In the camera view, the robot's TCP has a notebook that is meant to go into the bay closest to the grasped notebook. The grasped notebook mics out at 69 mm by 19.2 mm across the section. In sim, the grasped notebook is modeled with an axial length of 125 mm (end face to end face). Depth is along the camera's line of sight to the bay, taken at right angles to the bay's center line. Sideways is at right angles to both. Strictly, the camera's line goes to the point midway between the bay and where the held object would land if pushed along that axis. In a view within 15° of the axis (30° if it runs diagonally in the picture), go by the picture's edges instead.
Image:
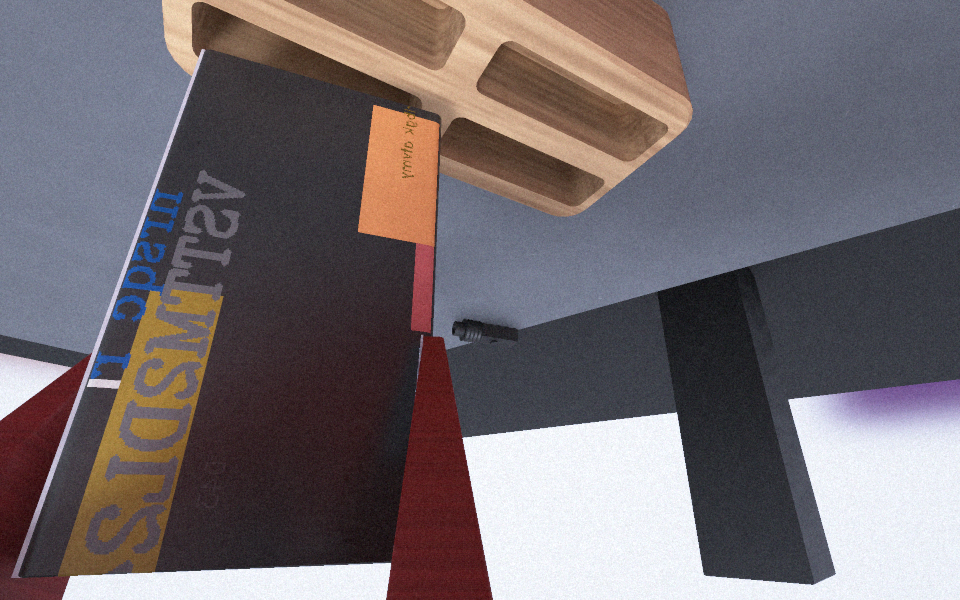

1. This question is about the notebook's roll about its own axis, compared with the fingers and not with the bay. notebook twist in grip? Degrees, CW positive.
+20°
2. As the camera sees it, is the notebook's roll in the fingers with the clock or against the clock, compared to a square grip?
with the clock
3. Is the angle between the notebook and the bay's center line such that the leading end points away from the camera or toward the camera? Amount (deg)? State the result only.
1° toward
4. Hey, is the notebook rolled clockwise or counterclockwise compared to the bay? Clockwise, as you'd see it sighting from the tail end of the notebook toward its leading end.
Counterclockwise
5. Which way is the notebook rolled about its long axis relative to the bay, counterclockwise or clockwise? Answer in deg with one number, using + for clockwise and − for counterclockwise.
-8
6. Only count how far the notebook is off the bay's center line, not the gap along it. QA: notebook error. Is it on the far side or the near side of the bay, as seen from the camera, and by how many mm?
Near side, 5 mm
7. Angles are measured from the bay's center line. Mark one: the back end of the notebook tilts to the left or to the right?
right
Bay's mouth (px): (313, 79)
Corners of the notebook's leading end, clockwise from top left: (201, 45), (443, 114), (427, 154), (211, 99)
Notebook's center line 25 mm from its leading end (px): (318, 170)
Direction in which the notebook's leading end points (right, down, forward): [0.00, -0.91, 0.42]
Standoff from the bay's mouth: 14 mm
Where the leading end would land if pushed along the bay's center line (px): (337, 76)
